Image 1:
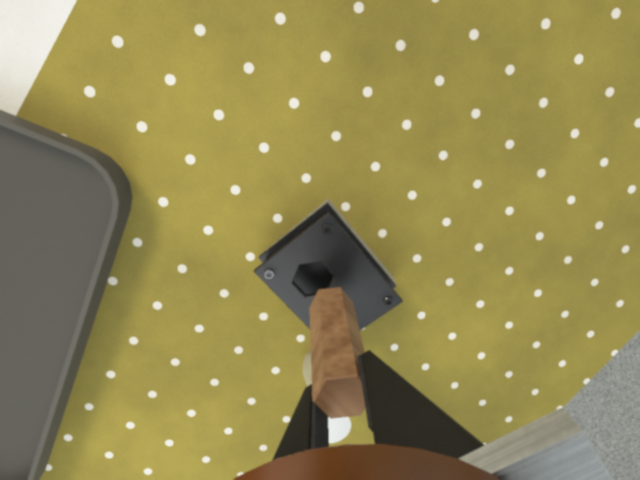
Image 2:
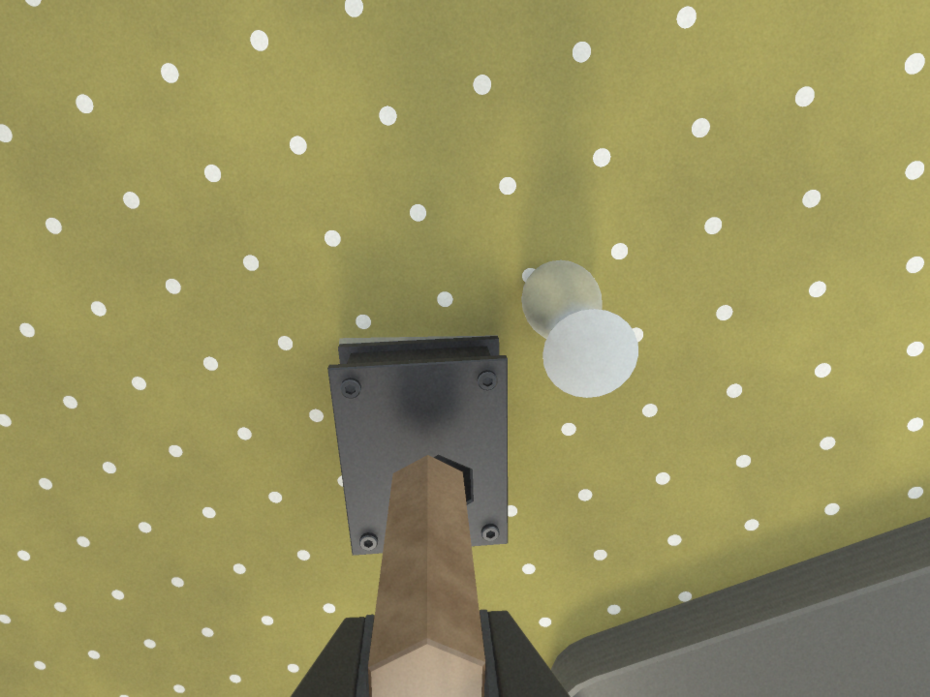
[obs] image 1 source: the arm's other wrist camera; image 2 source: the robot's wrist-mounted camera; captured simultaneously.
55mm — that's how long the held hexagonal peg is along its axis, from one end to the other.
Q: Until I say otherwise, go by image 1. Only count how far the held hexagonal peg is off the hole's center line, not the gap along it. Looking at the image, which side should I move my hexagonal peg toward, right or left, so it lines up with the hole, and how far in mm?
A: Left, 8.0 mm
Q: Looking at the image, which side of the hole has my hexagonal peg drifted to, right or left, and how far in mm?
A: Right, 8.0 mm
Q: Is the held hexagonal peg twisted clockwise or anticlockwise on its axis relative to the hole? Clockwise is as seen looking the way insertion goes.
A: clockwise
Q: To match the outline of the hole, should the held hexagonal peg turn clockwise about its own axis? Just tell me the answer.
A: no
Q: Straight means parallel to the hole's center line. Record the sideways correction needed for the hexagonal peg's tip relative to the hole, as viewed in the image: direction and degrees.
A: Right, 1.6°
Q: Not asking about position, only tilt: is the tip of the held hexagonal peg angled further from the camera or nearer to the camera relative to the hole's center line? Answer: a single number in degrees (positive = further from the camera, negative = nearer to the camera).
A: -1.9
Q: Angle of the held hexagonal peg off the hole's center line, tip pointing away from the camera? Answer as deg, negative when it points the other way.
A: -1.9
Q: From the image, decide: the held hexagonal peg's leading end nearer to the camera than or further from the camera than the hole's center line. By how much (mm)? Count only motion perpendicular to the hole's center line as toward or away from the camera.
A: 5.7 mm further
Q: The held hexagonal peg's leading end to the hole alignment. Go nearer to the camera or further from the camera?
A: nearer
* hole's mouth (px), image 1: x=313, y=280
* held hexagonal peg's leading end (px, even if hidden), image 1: x=331, y=304
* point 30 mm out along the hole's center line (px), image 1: x=312, y=313
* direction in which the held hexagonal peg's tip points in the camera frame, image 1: [-0.04, -0.38, 0.92]
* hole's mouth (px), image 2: x=440, y=487
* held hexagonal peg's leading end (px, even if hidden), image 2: x=428, y=489
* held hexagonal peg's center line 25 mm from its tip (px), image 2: x=427, y=556
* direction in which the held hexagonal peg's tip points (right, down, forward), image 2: [-0.07, -0.29, 0.95]
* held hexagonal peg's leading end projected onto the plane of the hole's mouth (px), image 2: x=427, y=459
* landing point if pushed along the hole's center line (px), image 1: x=329, y=289
